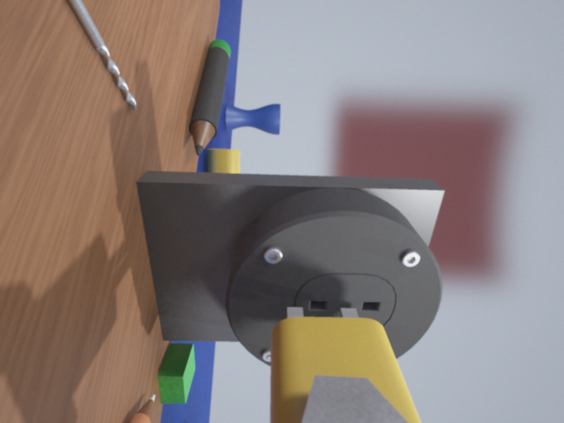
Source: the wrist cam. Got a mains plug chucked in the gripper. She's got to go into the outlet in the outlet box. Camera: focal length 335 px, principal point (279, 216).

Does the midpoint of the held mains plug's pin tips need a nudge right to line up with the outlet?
Yes
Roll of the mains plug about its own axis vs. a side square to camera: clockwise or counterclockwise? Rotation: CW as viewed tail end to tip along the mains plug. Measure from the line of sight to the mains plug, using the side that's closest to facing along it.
Clockwise
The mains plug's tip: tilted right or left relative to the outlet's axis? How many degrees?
Left, 0.2°
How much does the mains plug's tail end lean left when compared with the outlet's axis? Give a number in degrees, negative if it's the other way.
-0.2
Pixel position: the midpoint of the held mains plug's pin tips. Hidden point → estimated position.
(321, 310)
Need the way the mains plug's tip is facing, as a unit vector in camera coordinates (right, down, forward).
[-0.01, -0.44, 0.90]
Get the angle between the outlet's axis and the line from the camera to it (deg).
43.7°
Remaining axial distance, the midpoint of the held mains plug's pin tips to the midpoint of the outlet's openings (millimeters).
1.9 mm
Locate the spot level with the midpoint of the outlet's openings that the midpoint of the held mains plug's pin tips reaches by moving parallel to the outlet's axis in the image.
(320, 307)
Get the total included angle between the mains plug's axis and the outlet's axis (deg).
1.0°
